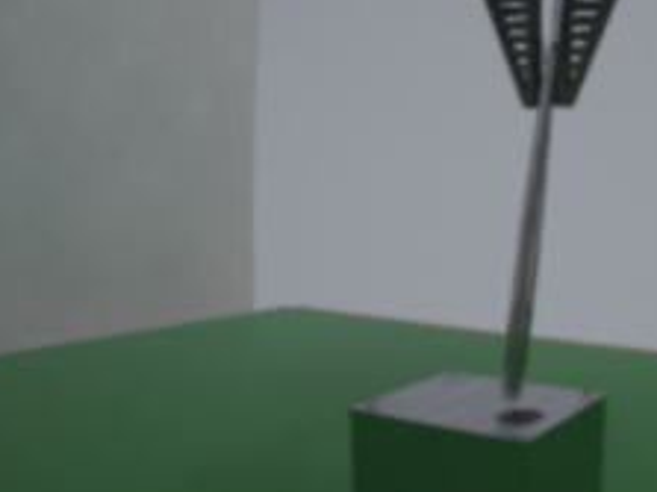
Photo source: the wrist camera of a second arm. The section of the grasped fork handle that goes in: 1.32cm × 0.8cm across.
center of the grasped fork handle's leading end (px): (510, 398)
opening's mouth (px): (520, 416)
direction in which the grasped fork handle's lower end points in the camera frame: [-0.12, 0.99, 0.04]
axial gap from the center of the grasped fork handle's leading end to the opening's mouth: 2.2 mm
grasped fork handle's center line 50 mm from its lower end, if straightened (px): (512, 256)
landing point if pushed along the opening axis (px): (510, 404)
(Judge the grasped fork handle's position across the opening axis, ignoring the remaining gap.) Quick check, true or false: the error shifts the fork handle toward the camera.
False
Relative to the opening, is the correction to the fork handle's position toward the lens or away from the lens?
Toward the lens
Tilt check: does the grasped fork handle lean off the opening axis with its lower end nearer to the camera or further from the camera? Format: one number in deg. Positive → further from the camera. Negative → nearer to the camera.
-3
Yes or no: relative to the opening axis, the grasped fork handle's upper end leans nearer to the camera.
no
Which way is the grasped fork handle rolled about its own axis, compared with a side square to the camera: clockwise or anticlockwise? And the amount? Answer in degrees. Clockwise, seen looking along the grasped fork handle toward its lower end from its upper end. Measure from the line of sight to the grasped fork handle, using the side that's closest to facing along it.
Unclear from this view: probably between 9° clockwise and 28° anticlockwise. A closer look or another angle would help.
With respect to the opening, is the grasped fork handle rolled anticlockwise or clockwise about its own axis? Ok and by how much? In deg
Hard to tell from this view: probably between 17° anticlockwise and 53° anticlockwise. I'd look again from closer, or from another side.
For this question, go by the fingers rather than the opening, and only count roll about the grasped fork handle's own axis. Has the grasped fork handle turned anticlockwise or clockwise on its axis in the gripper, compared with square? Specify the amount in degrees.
Hard to tell from this view: somewhere between 11° anticlockwise and 48° anticlockwise. A closer look or another angle would help.
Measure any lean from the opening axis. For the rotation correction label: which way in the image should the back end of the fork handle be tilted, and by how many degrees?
Left, 6°
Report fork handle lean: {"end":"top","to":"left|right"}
{"end":"top","to":"right"}
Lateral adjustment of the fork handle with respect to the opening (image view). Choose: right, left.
Right
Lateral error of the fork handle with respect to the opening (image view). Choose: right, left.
Left
